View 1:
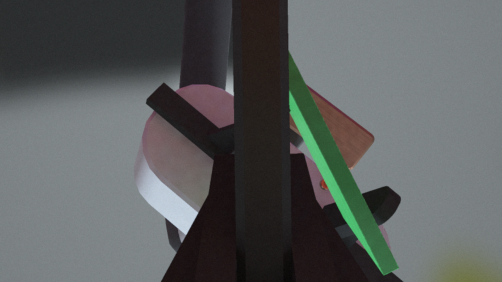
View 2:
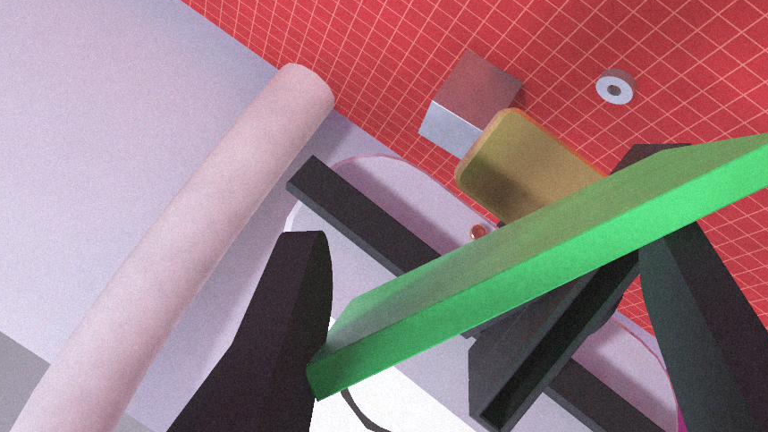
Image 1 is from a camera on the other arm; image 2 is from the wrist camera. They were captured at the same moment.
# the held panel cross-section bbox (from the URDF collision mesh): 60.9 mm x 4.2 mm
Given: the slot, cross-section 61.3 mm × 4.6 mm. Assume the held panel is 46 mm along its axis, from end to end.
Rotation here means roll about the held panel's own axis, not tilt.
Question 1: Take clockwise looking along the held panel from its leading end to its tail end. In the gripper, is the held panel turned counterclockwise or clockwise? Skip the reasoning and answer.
Clockwise
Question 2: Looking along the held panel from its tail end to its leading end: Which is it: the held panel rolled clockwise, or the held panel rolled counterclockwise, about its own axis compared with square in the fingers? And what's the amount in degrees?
Counterclockwise, 23°
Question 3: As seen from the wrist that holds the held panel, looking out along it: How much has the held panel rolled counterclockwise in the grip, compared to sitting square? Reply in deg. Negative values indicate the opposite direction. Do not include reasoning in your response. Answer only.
23
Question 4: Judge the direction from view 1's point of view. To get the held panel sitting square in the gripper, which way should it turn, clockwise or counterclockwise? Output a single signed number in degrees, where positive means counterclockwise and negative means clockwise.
23
